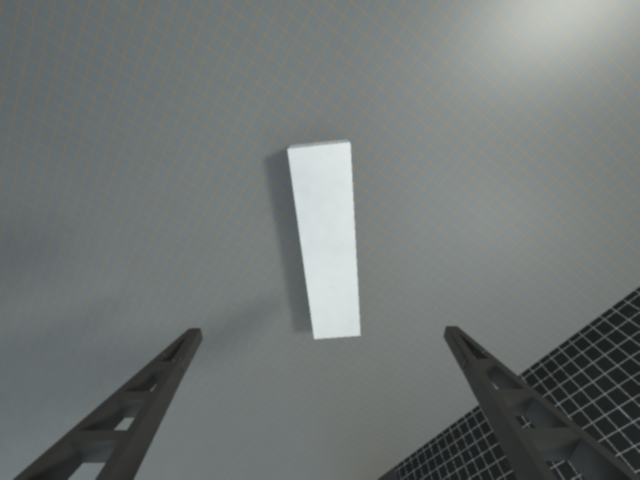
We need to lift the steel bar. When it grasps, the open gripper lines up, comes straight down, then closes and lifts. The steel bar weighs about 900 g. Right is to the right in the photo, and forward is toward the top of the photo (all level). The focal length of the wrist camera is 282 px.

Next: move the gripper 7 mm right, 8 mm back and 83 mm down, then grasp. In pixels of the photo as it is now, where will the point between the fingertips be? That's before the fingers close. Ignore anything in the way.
(332, 257)

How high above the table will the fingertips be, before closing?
17 mm

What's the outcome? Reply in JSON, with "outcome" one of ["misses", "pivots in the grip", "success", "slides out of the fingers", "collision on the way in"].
{"outcome": "success"}

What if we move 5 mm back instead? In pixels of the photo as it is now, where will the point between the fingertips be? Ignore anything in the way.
(322, 341)

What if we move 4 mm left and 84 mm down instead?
(316, 247)

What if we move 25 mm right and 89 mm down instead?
(356, 244)

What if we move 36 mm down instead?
(322, 286)

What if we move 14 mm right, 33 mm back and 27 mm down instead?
(346, 344)

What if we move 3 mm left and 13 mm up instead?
(316, 356)

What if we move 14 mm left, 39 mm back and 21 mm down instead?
(297, 359)

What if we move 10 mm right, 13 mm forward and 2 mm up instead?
(346, 310)
